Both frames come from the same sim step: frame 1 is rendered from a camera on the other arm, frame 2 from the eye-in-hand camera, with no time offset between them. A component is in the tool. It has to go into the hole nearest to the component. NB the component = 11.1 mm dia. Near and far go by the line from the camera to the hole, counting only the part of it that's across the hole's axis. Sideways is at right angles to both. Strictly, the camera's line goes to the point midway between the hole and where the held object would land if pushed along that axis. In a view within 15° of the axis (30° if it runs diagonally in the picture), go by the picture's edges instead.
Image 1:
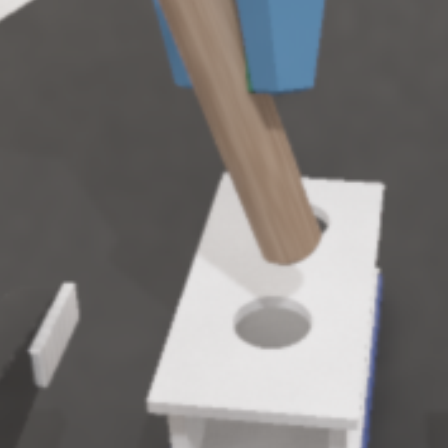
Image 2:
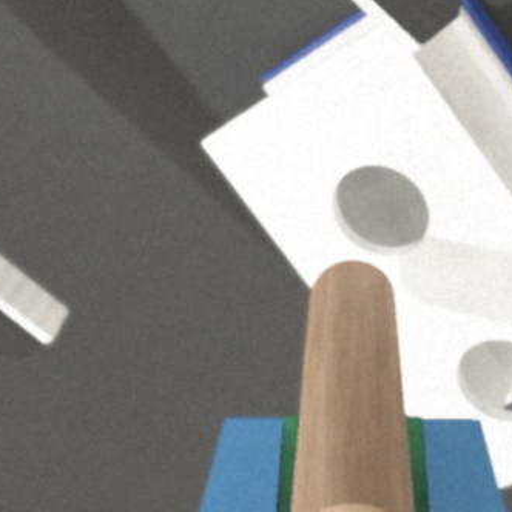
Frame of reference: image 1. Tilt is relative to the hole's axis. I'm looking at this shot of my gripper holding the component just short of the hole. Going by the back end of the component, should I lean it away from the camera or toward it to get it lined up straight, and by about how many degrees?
Toward the camera, 8°

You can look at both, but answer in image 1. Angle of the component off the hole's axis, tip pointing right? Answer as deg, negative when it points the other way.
+18

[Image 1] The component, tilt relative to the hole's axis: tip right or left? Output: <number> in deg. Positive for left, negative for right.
-18

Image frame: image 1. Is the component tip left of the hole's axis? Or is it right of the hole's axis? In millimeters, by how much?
right, 4 mm

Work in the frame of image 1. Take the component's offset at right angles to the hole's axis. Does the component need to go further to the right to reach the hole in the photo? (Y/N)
N

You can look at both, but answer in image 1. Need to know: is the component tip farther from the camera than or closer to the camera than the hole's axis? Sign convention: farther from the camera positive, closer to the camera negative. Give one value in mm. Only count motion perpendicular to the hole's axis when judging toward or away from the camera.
+4

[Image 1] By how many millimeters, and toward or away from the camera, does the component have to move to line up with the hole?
4 mm toward the camera.
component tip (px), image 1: (294, 252)
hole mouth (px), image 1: (272, 322)
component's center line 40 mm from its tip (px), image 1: (212, 38)
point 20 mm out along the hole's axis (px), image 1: (270, 232)
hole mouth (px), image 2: (379, 211)
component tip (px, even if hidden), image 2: (352, 293)
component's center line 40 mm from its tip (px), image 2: (352, 473)
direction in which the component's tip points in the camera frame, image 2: [0.00, -0.29, 0.96]
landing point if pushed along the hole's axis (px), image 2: (380, 247)
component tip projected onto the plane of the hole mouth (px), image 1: (295, 306)

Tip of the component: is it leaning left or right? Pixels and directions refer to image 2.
Left.

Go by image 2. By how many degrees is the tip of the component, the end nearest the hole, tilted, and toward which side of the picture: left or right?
13° to the left
